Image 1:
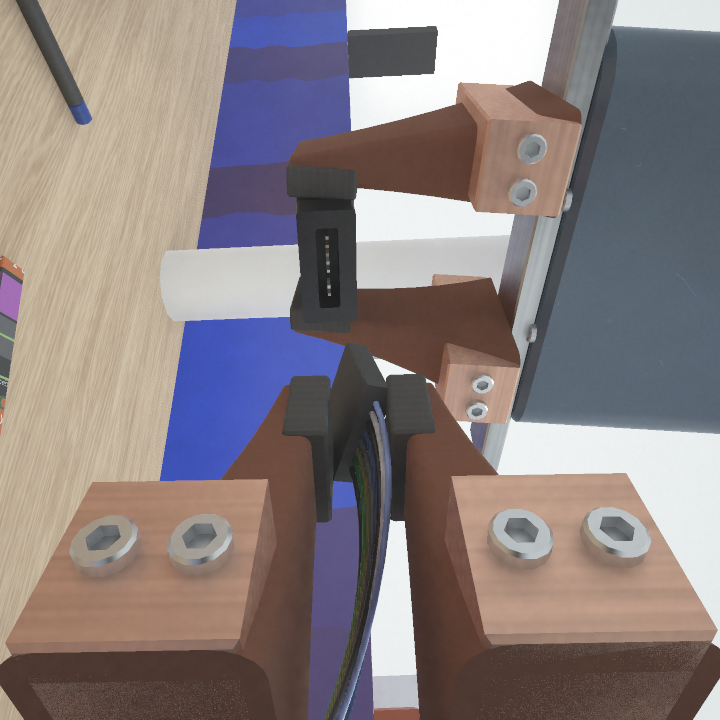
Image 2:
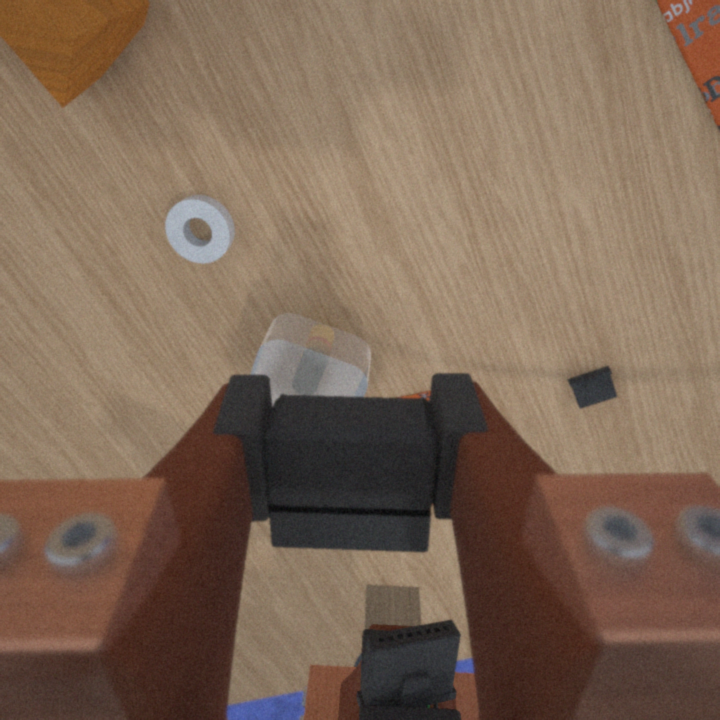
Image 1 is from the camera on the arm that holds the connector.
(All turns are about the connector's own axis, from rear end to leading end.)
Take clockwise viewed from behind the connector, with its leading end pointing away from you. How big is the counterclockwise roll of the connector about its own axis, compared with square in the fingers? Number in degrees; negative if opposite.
-18
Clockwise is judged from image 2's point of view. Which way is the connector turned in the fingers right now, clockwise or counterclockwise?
Counterclockwise
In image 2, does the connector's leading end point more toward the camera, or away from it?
Toward
